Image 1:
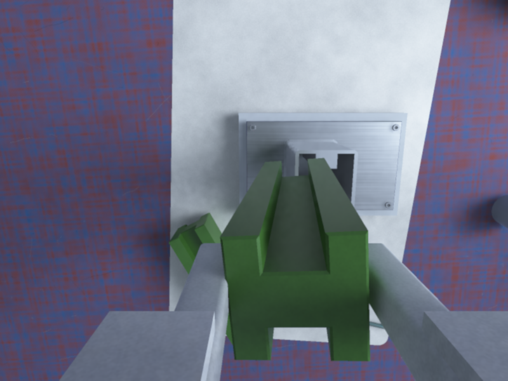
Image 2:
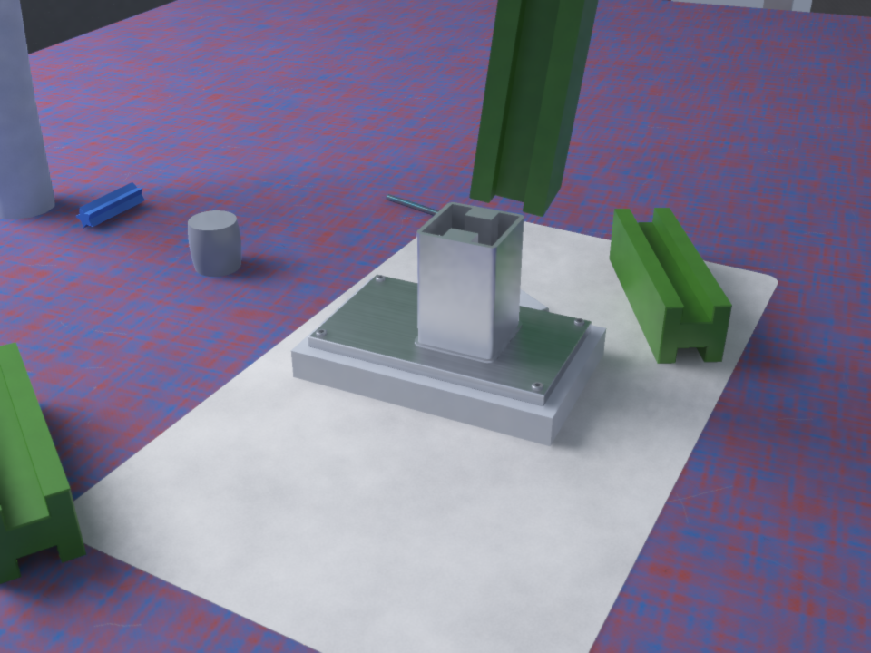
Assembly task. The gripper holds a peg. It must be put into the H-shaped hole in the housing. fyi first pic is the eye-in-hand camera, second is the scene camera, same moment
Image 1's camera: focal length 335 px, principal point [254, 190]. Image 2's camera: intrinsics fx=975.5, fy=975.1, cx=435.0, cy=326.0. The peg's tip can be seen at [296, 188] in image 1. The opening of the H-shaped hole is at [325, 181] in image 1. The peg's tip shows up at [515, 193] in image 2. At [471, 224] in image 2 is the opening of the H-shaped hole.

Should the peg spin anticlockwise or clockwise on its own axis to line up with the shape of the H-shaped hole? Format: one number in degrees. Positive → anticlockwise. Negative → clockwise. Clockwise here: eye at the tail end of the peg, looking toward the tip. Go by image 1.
-5
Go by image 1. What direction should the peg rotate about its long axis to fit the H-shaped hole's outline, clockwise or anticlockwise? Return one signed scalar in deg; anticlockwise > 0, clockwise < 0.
-5
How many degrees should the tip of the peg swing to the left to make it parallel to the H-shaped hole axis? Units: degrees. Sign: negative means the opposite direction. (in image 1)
+7
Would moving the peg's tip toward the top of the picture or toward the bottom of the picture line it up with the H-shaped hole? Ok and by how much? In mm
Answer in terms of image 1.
0.5 mm up
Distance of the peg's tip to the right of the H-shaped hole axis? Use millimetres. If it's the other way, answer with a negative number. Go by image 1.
-23.8
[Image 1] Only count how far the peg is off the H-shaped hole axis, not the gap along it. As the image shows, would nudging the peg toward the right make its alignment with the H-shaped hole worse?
No
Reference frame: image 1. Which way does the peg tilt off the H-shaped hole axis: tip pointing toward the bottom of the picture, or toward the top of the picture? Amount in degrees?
0°
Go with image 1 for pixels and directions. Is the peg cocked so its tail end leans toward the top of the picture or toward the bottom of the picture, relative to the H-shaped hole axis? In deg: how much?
0°
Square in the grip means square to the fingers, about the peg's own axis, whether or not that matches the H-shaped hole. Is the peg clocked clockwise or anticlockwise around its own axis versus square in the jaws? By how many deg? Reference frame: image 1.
5° anticlockwise
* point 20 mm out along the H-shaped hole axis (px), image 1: [331, 187]
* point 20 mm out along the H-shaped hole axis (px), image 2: [472, 188]
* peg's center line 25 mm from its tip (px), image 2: [523, 147]
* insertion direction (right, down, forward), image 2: [0.00, 0.86, 0.51]
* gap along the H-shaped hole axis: 21.2 mm
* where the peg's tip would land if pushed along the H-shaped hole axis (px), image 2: [514, 231]
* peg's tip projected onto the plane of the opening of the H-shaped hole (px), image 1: [292, 181]
